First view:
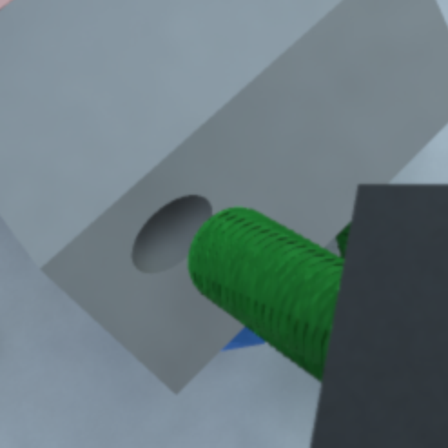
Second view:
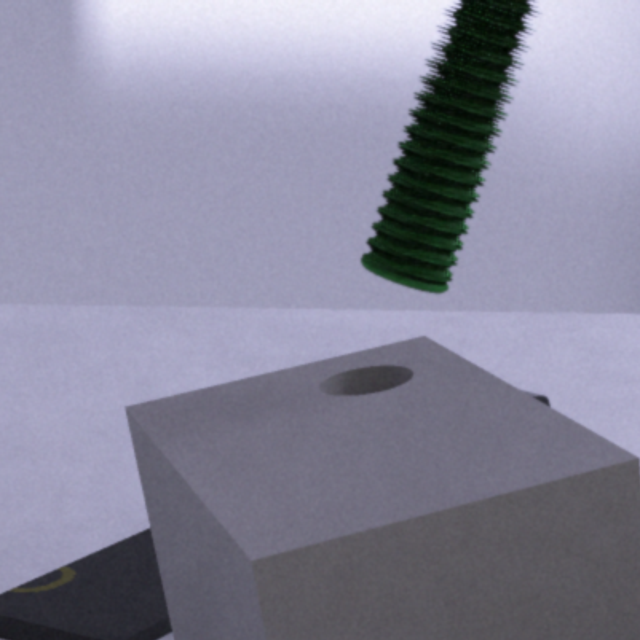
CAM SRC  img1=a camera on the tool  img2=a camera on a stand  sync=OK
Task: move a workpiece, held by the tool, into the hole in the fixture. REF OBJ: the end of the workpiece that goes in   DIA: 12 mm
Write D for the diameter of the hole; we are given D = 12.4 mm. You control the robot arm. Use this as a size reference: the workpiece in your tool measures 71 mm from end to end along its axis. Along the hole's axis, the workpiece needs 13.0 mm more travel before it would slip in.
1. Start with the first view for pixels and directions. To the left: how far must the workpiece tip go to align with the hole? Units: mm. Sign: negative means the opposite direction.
3.7
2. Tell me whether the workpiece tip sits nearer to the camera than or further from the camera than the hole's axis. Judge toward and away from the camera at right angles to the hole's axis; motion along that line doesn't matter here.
nearer
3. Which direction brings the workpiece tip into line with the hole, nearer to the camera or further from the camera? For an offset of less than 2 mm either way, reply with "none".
further
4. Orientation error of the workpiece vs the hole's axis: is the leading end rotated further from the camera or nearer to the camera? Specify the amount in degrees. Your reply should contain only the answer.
further, 25.7 degrees
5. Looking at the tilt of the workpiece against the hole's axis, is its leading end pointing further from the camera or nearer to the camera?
further
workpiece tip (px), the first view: (229, 251)
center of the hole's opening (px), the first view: (173, 234)
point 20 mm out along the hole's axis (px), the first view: (252, 326)
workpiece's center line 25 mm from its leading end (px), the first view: (317, 308)
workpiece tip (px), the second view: (403, 277)
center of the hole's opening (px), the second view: (366, 380)
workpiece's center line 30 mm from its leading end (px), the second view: (482, 39)
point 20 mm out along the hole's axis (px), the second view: (342, 227)
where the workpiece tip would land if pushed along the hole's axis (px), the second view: (417, 376)
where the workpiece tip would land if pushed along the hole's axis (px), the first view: (178, 194)
